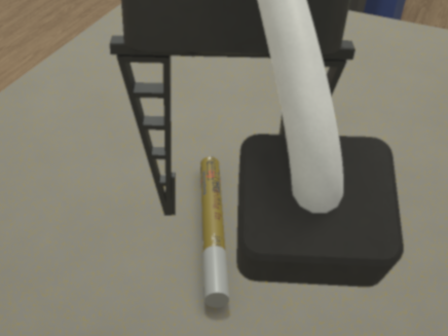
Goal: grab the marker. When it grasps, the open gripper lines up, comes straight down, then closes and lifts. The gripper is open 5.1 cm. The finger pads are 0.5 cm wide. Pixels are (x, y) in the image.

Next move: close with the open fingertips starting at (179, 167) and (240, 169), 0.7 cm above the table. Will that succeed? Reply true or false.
true
